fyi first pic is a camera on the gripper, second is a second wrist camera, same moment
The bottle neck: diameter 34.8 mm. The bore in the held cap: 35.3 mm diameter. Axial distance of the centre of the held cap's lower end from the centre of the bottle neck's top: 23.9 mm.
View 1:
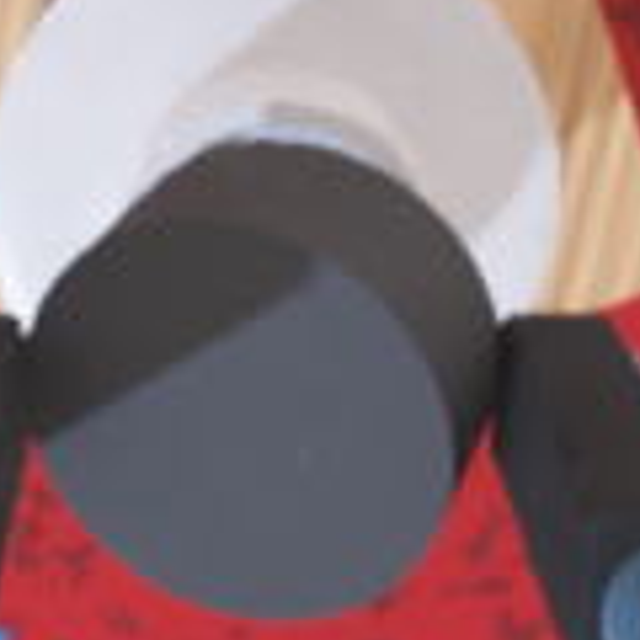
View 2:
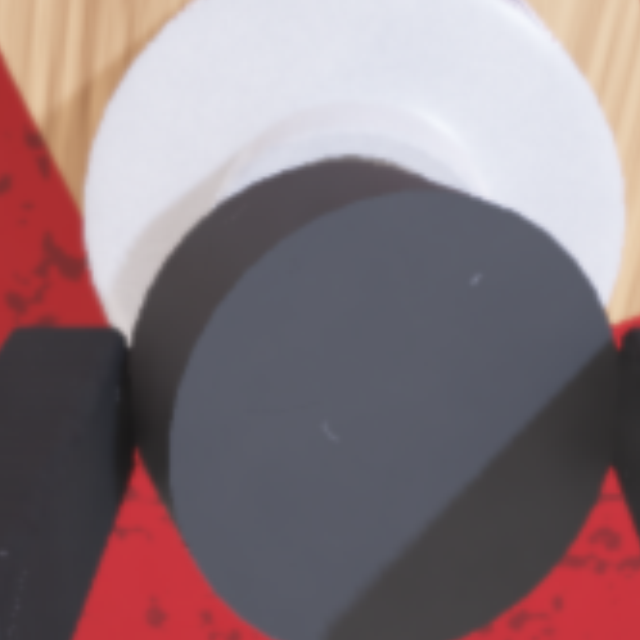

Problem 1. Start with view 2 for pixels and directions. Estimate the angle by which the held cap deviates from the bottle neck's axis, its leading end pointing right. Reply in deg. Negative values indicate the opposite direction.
-21

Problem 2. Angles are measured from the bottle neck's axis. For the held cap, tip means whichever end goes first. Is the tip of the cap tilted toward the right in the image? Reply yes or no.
no

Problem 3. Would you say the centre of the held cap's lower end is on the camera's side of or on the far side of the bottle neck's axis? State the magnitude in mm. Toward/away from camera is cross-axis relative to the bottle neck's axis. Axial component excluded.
0 mm

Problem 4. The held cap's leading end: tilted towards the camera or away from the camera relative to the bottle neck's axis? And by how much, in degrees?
Away, 9°

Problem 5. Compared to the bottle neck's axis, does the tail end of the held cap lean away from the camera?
No

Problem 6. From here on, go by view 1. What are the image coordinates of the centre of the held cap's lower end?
[297, 334]

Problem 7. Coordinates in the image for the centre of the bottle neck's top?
[275, 254]

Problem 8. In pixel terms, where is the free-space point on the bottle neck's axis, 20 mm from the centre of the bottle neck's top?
[282, 320]

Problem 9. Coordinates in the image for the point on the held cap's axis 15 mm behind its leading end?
[241, 411]

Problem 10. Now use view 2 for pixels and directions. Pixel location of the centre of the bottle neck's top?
[352, 277]

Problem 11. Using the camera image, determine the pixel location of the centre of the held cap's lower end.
[334, 367]

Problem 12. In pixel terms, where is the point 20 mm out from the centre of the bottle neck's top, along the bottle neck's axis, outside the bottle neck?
[348, 350]

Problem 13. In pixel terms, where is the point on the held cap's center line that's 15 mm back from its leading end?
[395, 419]

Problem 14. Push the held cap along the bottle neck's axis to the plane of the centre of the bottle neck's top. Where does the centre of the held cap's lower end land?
[341, 277]

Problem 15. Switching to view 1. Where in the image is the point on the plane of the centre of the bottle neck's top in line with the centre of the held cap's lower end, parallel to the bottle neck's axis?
[287, 253]

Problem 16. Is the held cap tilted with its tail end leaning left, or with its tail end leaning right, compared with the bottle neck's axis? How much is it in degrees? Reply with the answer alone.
Left, 22°
